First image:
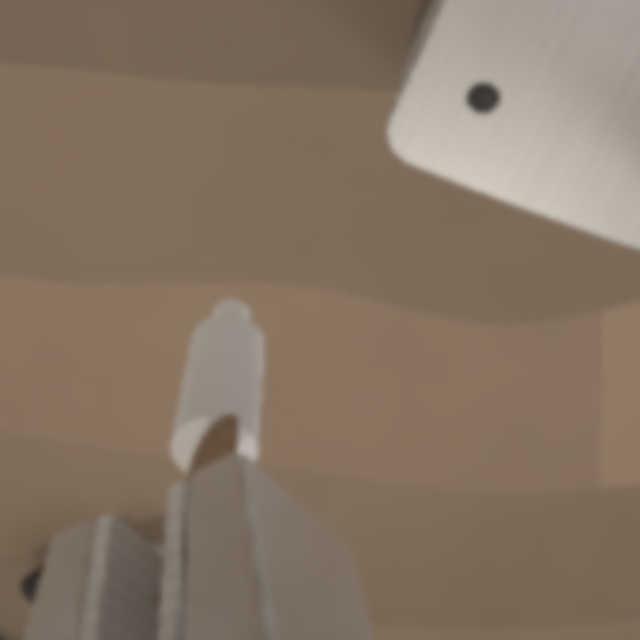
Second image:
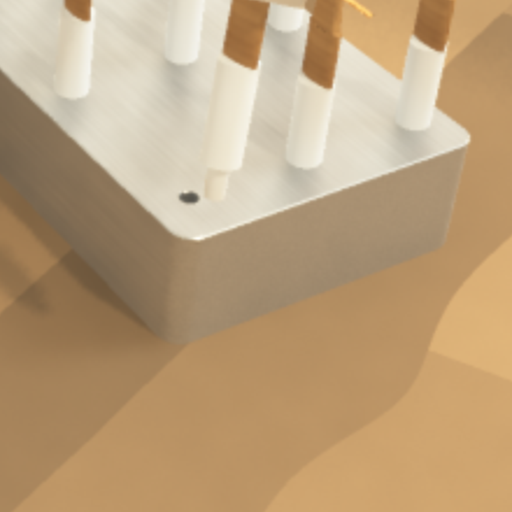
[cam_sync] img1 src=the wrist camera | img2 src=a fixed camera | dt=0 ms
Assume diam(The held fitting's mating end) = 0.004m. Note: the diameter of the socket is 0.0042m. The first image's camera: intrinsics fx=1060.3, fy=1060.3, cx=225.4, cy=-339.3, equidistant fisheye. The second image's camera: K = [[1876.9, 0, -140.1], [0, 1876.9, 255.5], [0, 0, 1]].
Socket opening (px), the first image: (483, 98)
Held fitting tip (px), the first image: (231, 313)
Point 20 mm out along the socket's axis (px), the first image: (476, 162)
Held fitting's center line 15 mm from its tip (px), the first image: (222, 383)
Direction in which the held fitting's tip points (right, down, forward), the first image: [0.06, 0.11, 0.99]
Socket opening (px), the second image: (189, 197)
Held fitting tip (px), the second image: (213, 196)
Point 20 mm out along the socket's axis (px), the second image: (199, 115)
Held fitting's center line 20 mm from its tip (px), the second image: (232, 95)
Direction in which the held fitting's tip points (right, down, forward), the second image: [-0.08, 0.88, 0.47]
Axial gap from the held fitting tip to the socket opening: 24.2 mm
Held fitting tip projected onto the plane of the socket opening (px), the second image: (199, 298)
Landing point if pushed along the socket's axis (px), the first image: (279, 221)
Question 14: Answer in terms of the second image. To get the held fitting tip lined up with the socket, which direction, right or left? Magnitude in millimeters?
4.5 mm left
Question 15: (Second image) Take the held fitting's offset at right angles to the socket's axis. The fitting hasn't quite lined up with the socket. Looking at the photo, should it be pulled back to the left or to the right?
It should be pulled back to the left.
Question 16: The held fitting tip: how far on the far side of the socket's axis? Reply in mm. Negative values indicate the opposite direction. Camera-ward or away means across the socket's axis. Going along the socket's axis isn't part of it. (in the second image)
-31.3
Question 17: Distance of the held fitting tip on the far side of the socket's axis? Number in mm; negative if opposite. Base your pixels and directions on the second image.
-31.3
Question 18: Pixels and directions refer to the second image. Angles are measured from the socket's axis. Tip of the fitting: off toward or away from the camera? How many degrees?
Toward, 12°
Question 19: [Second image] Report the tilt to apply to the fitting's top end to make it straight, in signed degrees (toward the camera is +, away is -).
+12°
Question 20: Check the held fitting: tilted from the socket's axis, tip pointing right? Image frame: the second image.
No
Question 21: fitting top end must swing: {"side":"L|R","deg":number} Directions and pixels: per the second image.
{"side":"L","deg":3}
